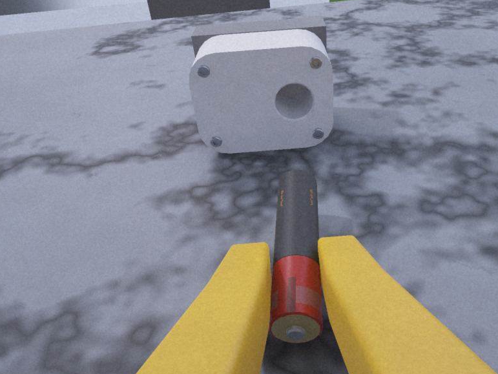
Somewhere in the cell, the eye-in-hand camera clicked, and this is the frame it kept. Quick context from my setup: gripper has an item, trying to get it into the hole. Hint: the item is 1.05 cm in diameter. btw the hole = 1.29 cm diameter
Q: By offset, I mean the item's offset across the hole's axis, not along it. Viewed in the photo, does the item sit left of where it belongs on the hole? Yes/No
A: Yes
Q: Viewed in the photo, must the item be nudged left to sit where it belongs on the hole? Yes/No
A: No
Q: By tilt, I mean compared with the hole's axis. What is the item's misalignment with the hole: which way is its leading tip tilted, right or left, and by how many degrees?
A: Right, 4.6 degrees
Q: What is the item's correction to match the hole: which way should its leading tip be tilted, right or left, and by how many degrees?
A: Left, 4.6 degrees
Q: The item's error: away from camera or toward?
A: Away from the camera.
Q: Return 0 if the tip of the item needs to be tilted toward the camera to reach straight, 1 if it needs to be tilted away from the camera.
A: 1
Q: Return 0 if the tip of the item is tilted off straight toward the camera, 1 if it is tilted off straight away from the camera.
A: 0
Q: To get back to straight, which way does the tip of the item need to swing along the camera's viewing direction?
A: Away from the camera
